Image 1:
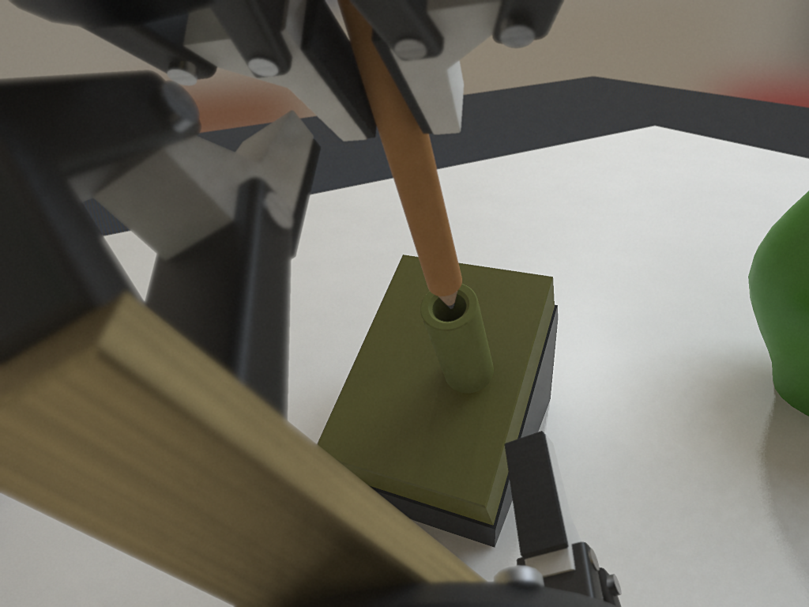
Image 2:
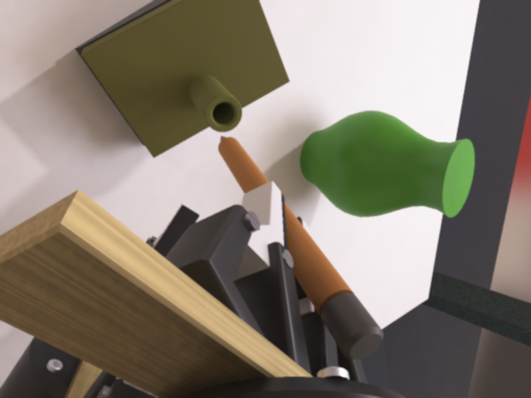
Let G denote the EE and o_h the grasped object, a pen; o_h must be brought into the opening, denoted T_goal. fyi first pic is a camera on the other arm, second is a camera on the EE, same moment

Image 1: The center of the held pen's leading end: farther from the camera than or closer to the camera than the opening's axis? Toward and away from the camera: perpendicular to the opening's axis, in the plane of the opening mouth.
closer

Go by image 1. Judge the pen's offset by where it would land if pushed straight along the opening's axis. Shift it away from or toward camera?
Away

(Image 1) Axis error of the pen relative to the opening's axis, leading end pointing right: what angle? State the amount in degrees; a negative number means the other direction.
-1

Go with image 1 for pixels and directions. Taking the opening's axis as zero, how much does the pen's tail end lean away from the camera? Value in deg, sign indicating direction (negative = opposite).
0
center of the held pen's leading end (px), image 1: (451, 307)
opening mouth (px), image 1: (448, 305)
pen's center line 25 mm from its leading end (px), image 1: (436, 253)
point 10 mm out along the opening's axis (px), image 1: (442, 286)
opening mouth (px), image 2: (224, 114)
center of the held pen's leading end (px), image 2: (221, 136)
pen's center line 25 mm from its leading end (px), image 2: (236, 159)
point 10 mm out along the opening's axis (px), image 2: (229, 120)
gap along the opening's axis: 10.1 mm
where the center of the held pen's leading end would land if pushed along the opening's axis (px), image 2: (216, 129)
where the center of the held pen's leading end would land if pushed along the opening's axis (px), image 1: (457, 325)

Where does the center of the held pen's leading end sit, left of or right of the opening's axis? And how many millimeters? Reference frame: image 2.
4.1 mm left

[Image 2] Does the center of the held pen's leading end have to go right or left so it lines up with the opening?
right

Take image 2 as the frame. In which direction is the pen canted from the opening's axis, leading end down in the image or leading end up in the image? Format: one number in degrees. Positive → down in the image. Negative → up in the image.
-1
